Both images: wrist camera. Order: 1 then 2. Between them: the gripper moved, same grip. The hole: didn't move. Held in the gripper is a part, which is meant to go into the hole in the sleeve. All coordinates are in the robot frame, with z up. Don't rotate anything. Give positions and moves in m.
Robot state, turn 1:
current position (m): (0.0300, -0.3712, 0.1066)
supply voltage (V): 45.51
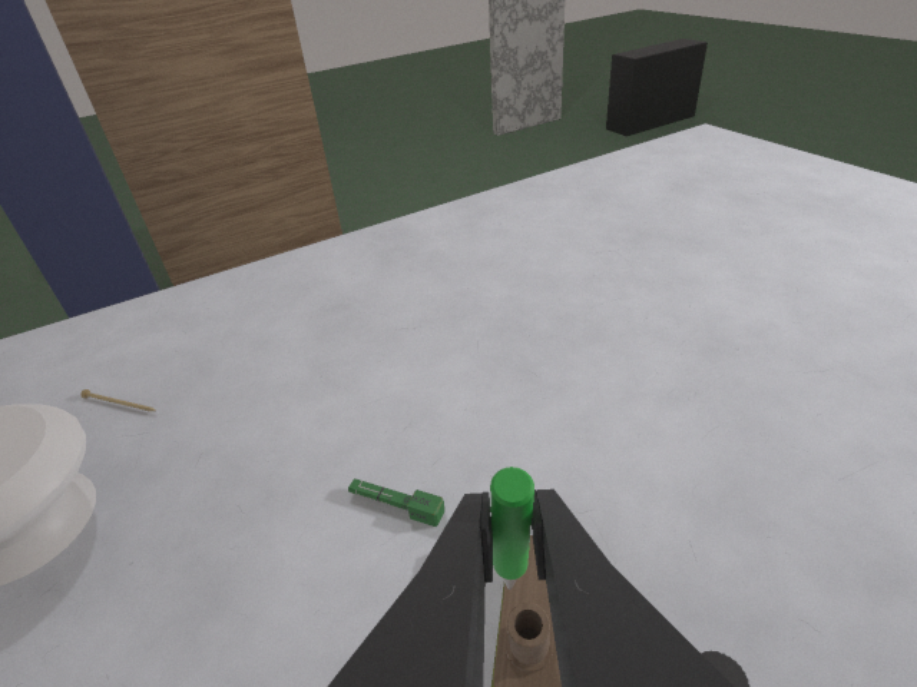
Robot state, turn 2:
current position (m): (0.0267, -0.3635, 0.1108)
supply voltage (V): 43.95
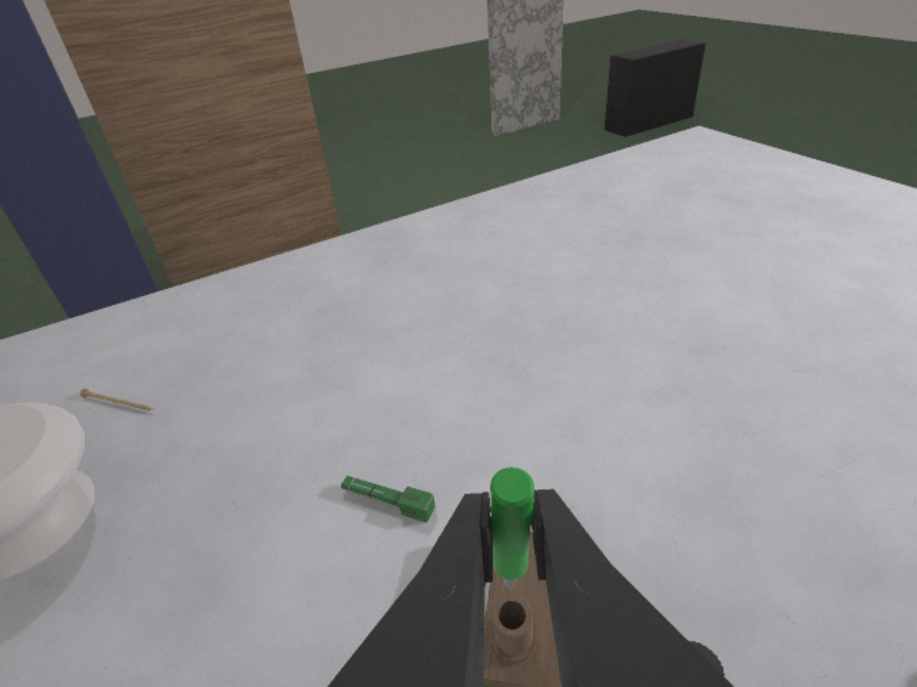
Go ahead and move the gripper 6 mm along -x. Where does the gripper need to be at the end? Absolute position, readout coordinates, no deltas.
(0.0207, -0.3635, 0.1108)

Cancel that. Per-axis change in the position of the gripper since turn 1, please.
(-0.0033, 0.0077, 0.0042)
